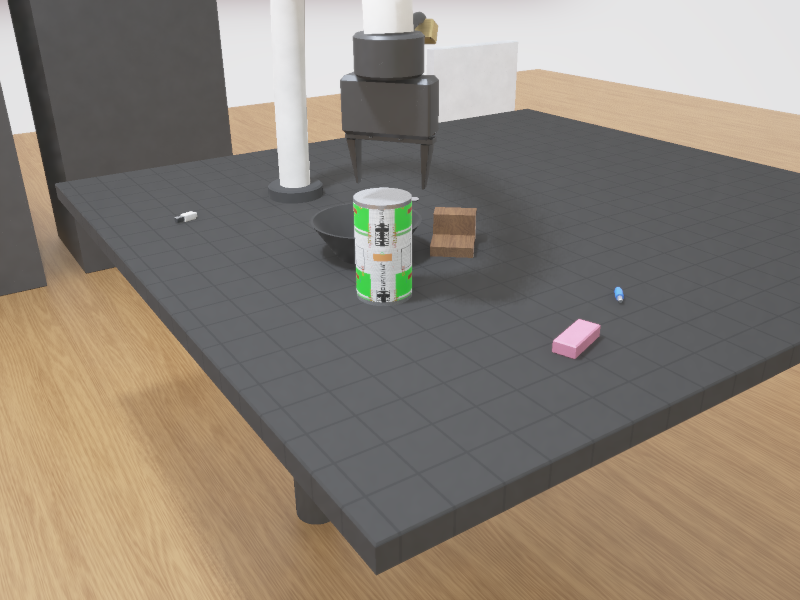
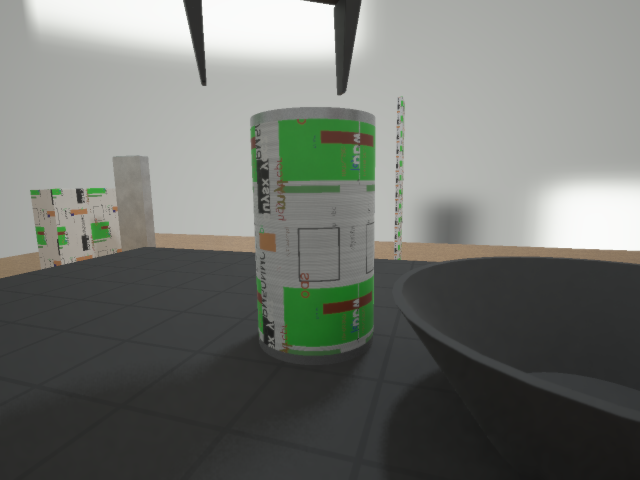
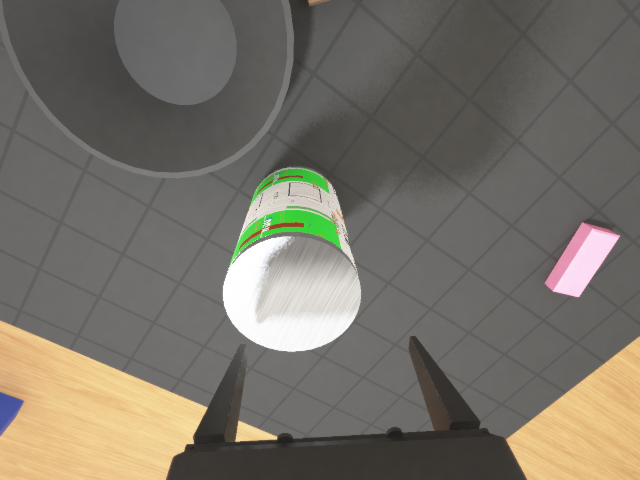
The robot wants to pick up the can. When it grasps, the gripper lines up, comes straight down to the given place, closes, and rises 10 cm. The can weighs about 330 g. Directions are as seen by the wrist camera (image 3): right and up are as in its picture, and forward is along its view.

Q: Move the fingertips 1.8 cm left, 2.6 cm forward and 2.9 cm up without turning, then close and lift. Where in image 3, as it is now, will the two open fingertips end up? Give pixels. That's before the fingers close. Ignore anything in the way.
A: [222, 279] and [364, 273]

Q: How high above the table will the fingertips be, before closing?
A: 10.3 cm

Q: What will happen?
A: It's held firmly, and lifts cleanly.

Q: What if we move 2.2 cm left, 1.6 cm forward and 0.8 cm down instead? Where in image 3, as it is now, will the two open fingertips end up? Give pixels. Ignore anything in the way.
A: [208, 357] and [357, 350]

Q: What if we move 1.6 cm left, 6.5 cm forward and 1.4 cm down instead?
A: [241, 342] and [360, 337]

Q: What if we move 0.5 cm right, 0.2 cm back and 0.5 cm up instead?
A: [256, 340] and [420, 332]

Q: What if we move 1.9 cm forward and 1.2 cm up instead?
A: [254, 315] and [400, 309]

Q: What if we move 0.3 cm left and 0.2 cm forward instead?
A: [241, 348] and [402, 341]

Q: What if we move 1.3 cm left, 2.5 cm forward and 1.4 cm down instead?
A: [231, 362] and [373, 355]

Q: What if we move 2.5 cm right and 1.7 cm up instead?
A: [301, 312] and [463, 305]

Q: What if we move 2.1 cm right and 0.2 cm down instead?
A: [294, 354] and [456, 346]
